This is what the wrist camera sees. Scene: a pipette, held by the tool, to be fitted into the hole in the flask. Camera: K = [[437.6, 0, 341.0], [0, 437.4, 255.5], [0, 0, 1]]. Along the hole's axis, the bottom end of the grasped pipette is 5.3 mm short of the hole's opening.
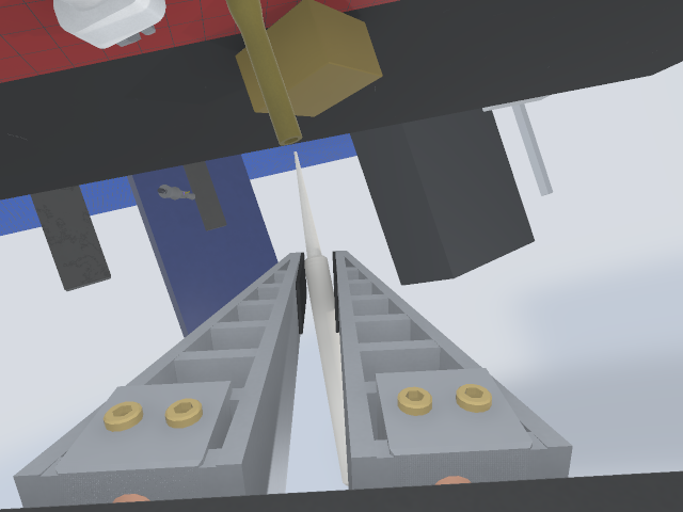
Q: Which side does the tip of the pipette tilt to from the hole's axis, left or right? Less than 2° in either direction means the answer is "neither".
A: Right

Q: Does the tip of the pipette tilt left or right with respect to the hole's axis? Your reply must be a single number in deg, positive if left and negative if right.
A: -8

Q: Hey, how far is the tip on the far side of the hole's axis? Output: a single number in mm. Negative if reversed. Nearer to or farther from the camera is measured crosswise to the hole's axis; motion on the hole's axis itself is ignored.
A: -1.9

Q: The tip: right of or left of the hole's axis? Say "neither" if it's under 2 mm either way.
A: neither

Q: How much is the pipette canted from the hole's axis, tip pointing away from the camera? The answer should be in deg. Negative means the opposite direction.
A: 17

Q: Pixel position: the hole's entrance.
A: (291, 140)

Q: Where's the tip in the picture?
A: (295, 151)

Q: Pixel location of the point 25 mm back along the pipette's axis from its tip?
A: (305, 208)

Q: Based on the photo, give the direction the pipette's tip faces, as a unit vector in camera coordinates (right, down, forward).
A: [-0.19, -0.95, 0.26]

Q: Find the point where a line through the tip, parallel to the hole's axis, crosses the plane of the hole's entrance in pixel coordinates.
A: (291, 139)
